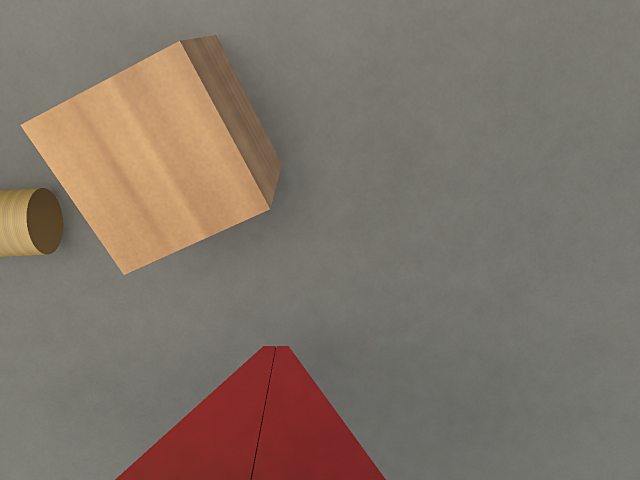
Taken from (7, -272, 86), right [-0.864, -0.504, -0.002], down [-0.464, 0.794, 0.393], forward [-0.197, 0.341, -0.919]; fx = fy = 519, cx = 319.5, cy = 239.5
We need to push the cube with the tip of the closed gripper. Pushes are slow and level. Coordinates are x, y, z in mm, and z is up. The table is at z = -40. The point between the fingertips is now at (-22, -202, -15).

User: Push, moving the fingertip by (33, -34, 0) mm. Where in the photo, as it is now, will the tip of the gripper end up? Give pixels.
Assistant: (212, 175)

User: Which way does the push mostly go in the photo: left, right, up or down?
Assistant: up

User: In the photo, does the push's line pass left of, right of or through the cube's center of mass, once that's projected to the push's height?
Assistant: Right of it

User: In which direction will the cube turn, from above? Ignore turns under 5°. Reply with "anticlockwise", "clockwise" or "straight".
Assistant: anticlockwise
